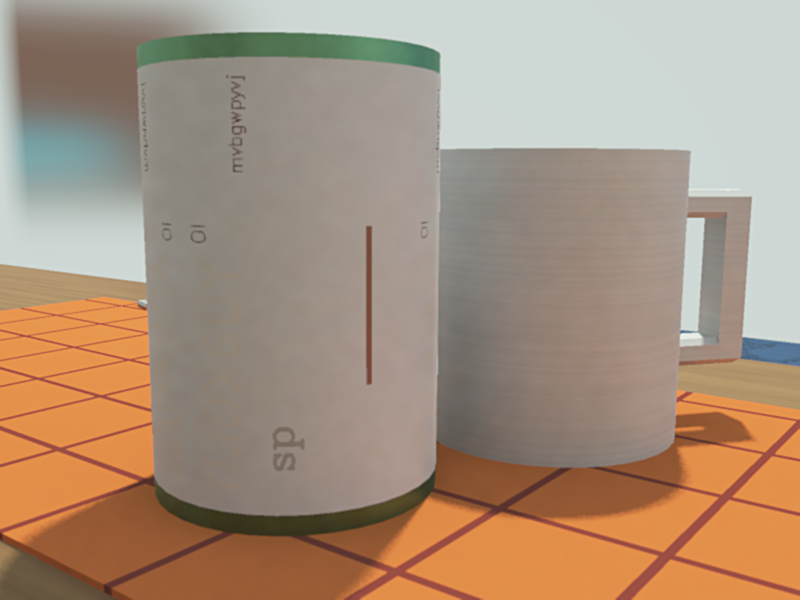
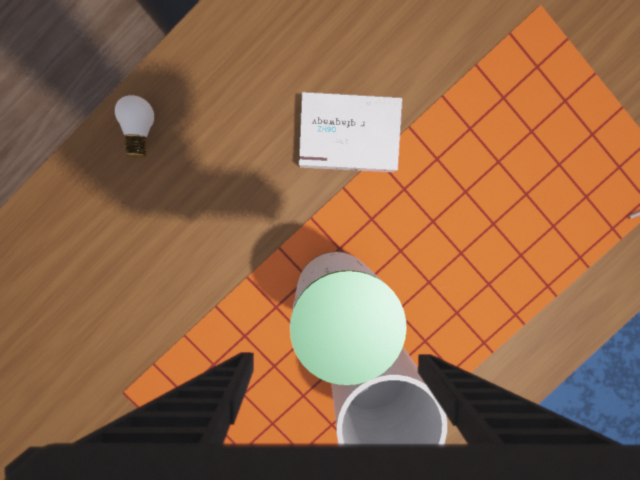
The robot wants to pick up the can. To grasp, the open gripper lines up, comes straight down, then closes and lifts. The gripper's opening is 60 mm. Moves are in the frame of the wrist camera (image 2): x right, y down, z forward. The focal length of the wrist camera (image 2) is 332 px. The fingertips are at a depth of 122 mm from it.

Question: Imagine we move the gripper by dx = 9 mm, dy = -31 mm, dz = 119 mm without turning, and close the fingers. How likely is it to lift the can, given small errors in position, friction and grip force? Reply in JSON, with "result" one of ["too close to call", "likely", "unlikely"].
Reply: {"result": "unlikely"}
